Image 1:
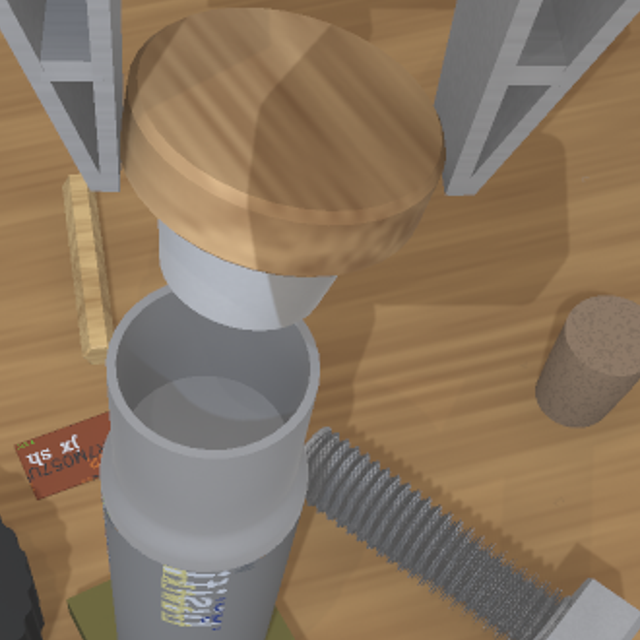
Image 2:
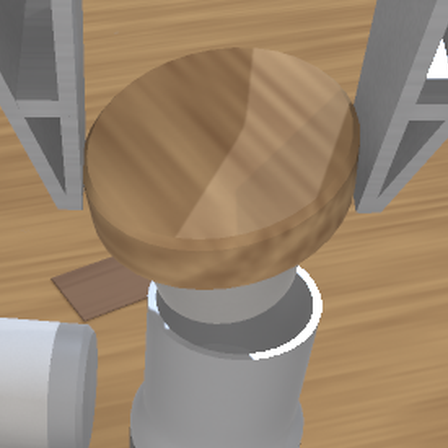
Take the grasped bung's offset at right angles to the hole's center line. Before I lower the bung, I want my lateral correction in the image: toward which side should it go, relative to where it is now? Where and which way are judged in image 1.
The left.
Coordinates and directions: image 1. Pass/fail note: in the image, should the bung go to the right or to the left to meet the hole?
To the left
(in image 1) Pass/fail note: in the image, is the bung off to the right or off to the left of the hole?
Off to the right
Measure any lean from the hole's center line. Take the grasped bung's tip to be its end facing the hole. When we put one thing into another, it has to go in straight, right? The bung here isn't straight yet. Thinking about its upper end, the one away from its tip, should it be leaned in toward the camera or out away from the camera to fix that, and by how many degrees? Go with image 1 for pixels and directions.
In toward the camera, 9 degrees.
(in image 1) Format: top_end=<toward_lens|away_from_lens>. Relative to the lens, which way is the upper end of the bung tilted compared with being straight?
top_end=away_from_lens
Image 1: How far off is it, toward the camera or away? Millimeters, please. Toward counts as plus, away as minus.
-7.3 mm
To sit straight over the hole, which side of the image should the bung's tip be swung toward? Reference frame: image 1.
Right
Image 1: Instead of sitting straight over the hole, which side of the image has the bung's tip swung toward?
Left
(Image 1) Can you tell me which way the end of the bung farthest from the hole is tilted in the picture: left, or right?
Right
